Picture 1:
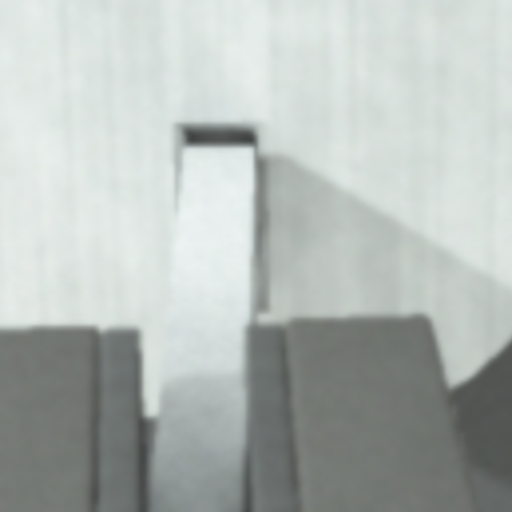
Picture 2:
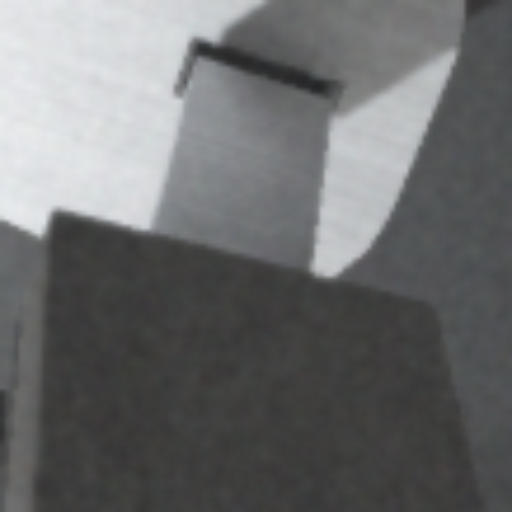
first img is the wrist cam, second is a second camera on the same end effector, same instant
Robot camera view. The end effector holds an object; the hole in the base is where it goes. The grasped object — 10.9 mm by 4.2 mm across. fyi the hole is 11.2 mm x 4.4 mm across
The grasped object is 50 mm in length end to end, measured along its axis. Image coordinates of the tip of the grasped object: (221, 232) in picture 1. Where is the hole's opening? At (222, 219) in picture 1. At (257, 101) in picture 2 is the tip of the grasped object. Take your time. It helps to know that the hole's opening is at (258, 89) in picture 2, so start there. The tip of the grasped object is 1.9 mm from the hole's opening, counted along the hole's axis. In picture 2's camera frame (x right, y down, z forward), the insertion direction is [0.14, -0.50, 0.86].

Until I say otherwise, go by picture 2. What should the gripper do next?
It's lined up and straight, so push it straight in.
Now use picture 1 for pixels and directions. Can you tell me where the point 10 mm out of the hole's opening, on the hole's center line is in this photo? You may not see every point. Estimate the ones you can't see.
(218, 283)
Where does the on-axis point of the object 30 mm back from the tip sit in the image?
(208, 454)
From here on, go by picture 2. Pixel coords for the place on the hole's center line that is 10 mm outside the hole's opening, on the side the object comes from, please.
(245, 151)
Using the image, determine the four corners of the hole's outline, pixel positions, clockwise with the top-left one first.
(197, 43), (336, 88), (317, 135), (181, 91)
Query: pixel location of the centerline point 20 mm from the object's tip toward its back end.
(231, 235)
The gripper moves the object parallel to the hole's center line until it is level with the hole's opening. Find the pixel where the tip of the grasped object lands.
(259, 90)
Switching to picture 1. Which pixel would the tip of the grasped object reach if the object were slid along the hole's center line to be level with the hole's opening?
(222, 220)
